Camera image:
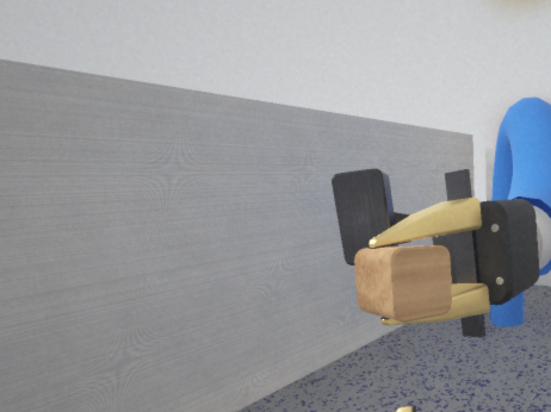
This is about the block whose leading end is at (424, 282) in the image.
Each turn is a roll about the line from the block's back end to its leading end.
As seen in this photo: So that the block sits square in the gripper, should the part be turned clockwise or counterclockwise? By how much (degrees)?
5 degrees counterclockwise
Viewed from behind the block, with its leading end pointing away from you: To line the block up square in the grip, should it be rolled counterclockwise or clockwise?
Clockwise
